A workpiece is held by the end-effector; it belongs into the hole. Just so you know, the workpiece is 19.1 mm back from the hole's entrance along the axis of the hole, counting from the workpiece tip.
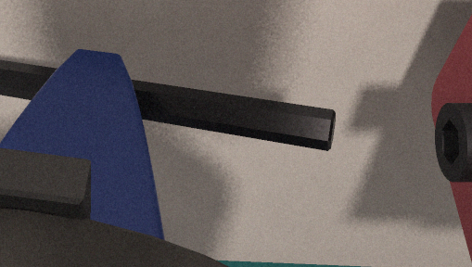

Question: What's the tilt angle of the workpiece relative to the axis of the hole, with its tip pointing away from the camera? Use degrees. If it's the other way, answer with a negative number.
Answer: -17
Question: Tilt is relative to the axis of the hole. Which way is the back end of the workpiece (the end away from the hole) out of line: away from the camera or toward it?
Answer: Away from the camera
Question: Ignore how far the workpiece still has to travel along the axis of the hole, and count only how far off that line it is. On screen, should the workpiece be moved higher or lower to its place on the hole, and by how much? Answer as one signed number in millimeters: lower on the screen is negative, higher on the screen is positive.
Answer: -1.9 mm
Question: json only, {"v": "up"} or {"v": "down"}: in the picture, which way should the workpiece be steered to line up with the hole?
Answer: {"v": "down"}
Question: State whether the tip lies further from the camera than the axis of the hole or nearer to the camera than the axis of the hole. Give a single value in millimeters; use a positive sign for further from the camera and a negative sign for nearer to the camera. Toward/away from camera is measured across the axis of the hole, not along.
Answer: +5.0
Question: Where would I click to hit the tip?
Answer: (333, 130)
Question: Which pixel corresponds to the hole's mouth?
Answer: (450, 142)
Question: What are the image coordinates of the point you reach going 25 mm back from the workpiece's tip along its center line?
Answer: (203, 110)
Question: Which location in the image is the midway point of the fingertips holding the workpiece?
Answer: (98, 80)
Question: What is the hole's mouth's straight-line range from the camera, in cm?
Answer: 13.1 cm
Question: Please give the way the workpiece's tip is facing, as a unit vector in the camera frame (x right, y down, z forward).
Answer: [0.93, 0.13, -0.35]
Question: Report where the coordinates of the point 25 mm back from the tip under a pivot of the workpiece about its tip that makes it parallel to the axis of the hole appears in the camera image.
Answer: (198, 129)
